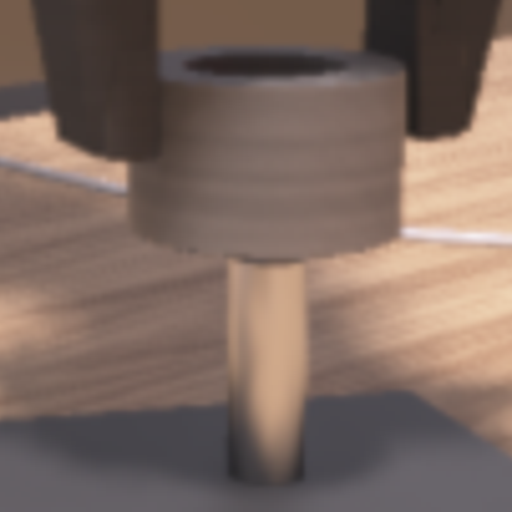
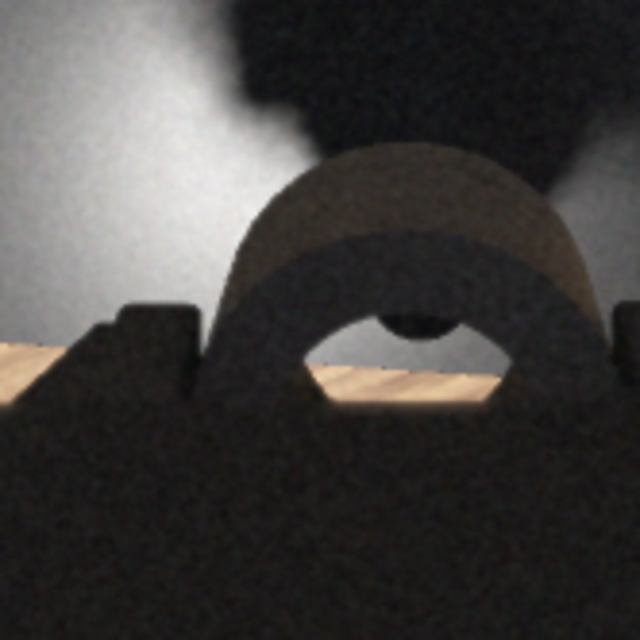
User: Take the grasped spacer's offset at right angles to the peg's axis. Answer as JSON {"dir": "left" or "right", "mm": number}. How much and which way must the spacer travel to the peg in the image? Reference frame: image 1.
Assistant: {"dir": "right", "mm": 0.6}
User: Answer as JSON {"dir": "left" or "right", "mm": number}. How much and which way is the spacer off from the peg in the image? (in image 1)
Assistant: {"dir": "left", "mm": 0.6}
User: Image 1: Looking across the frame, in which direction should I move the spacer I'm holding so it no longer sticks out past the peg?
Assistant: To the right.
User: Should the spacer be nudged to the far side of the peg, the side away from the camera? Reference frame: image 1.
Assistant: Yes
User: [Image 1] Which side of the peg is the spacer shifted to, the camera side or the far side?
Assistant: The camera side, 1.3 mm.
